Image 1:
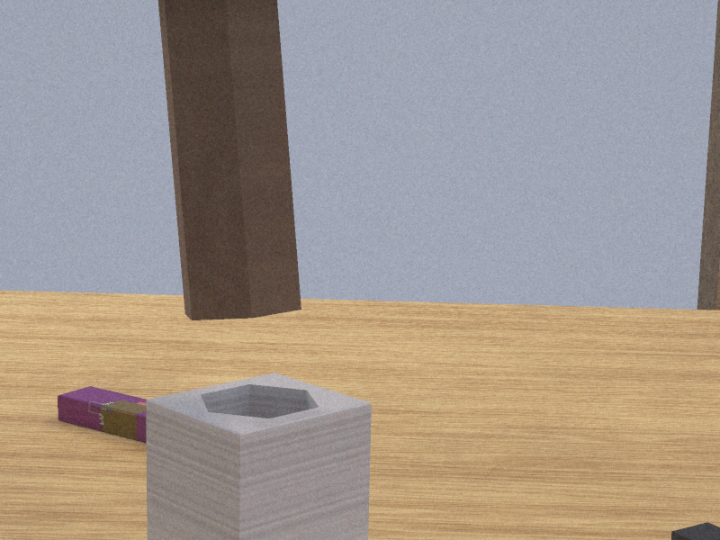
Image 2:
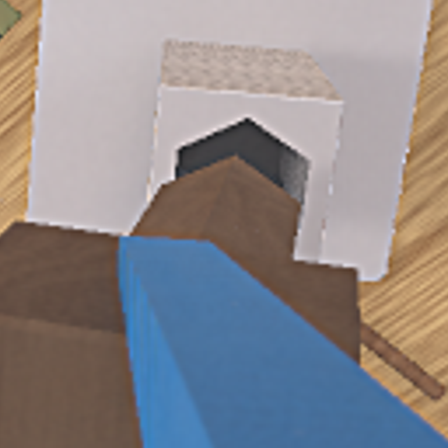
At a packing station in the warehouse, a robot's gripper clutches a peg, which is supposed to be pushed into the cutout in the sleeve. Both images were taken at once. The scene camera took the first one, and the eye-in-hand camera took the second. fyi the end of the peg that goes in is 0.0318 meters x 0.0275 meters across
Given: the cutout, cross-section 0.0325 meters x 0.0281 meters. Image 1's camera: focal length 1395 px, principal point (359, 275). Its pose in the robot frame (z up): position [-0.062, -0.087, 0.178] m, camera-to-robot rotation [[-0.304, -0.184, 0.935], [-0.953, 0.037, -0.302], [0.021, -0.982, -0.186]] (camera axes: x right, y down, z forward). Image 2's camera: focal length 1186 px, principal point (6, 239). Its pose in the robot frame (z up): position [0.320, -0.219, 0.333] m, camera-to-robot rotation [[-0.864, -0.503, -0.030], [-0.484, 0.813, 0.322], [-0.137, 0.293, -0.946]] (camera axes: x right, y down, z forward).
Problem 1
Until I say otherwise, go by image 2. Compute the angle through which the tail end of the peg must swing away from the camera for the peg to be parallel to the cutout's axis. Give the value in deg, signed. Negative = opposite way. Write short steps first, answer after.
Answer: Tip at (225, 232)
10 mm back along its center line: (220, 246)
If it were straight, that would be at (227, 246)
The difference has a component of 1.7 px nearer to the camera
At about 4.95 px/mm, that's 1.7 / 4.95 = 0.3 mm
Its tail end leans asin(0.3 / 10) = 2° that way, so its tip points further from the camera
So: 2
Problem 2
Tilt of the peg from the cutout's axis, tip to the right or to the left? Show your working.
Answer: Tip at (225, 232)
10 mm back along its center line: (220, 246)
If it were straight, that would be at (227, 246)
The difference has a component of 7.0 px to the left
At about 5.3 px/mm, that's 7.0 / 5.3 = 1.3 mm
Its tail end leans asin(1.3 / 10) = 7° that way, so its tip points to the right
So: Right
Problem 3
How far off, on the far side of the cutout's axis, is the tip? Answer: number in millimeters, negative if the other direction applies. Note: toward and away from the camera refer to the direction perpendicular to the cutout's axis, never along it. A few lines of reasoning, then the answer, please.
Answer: Image 2: tip at (225, 232), cutout at (238, 190)
Image 1: tip at (242, 311), cutout at (259, 400)
Let g be the gap along the axis, d the offset away from image 2's camera, and s the offset to the right in image 2
s ≈ -4.0 mm
In image 2 it looks 7.7 mm out along the axis: 0.26 g + 0.97 d + 0.03 s = 7.7
In image 1 it looks 22.4 mm out along the axis: 0.96 g - 0.22 d - 0.16 s = 22.4
Solving: g = 23.1 mm, d = 1.9 mm
So: 1.9
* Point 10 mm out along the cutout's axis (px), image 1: (259, 362)
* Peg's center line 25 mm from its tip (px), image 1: (234, 213)
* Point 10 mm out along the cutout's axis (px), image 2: (241, 202)
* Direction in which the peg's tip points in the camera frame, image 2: [0.27, -0.28, 0.92]
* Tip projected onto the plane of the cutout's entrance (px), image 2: (221, 201)
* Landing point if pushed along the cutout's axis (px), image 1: (242, 399)
